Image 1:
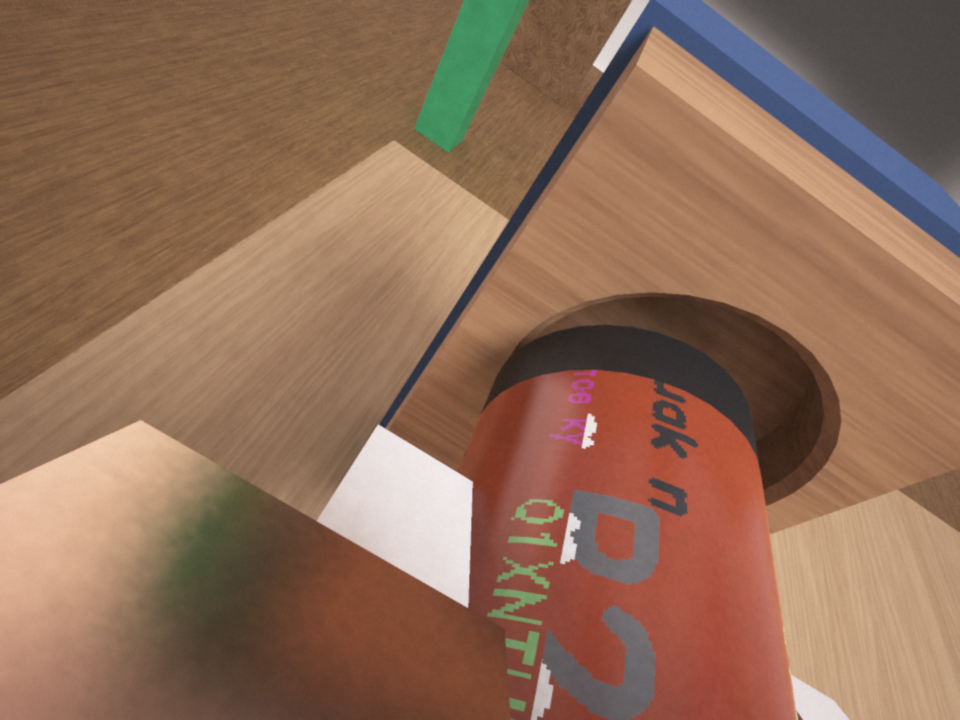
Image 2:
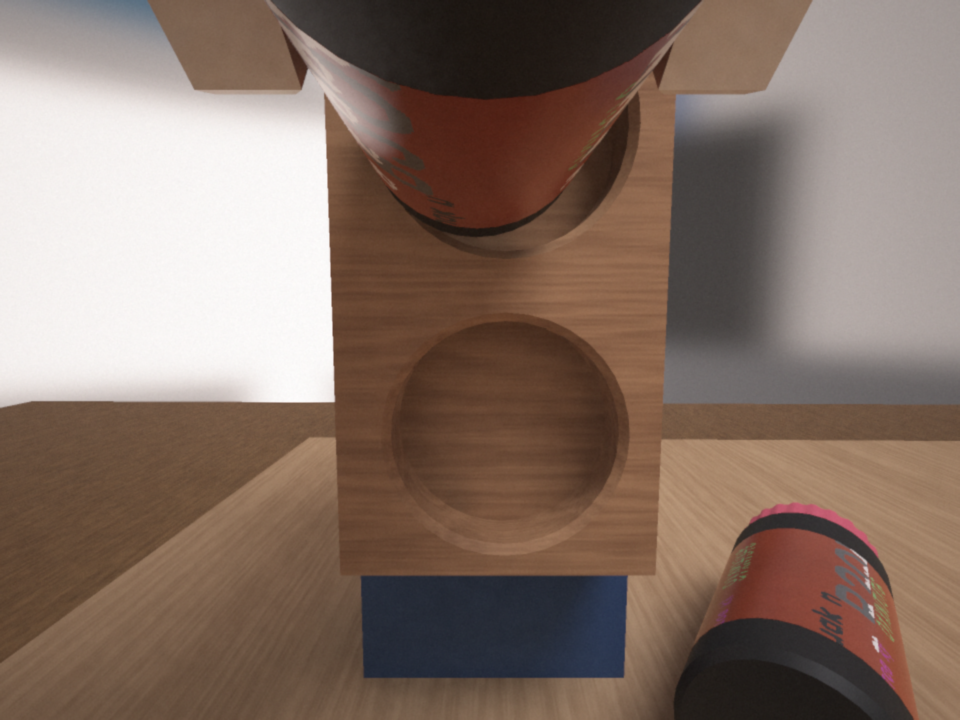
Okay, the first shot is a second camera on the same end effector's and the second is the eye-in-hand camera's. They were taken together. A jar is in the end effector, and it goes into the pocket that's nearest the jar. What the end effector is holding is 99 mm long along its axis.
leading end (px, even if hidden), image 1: [611, 418]
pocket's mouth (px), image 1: [649, 425]
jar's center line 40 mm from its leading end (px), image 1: [580, 641]
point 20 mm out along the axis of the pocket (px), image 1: [640, 517]
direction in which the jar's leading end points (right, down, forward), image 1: [0.29, -0.63, 0.72]
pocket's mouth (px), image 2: [507, 123]
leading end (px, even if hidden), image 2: [476, 131]
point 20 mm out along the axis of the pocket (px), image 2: [513, 81]
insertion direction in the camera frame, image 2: [0.00, -0.11, 0.99]
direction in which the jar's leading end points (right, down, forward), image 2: [-0.02, -0.09, 1.00]
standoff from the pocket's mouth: 2 mm
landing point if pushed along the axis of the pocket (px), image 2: [476, 133]
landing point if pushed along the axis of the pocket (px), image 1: [612, 412]

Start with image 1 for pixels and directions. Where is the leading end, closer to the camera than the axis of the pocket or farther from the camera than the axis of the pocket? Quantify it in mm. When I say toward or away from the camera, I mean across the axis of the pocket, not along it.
closer, 2 mm

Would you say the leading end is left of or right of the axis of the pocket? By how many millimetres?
left, 7 mm

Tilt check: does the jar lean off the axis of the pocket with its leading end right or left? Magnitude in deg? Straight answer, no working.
left, 2°

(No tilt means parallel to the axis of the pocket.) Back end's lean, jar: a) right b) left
a

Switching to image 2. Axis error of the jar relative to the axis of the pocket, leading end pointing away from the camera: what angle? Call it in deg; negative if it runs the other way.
-1
